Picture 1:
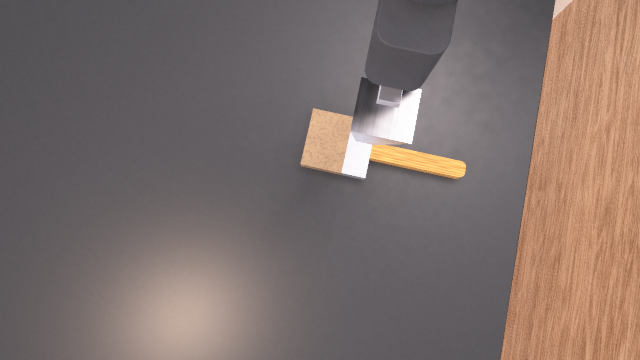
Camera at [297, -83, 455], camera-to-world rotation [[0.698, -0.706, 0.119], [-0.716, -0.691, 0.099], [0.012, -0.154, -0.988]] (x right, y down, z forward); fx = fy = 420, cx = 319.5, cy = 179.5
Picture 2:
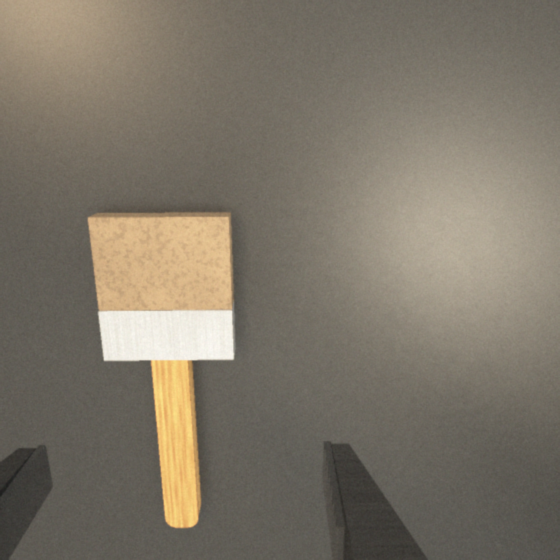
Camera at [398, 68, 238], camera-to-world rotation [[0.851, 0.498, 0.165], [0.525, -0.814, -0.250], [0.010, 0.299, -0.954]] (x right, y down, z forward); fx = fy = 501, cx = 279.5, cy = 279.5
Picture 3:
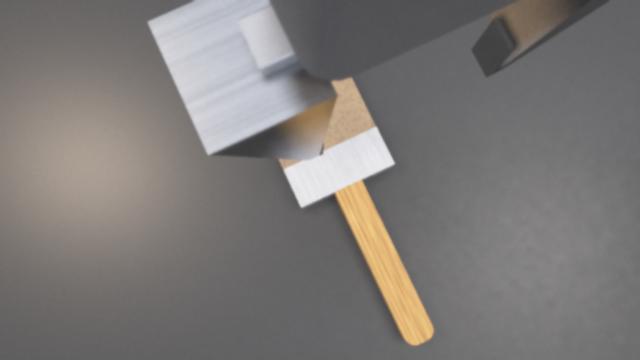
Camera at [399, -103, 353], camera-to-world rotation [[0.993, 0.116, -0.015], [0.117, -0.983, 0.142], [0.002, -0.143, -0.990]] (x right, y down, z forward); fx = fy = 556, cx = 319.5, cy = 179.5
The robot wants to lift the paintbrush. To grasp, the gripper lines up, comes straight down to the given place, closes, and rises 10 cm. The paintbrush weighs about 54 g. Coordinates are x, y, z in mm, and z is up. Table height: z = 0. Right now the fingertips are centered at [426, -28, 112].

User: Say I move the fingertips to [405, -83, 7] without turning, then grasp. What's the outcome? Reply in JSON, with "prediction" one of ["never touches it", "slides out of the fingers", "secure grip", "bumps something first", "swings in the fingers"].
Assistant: {"prediction": "secure grip"}
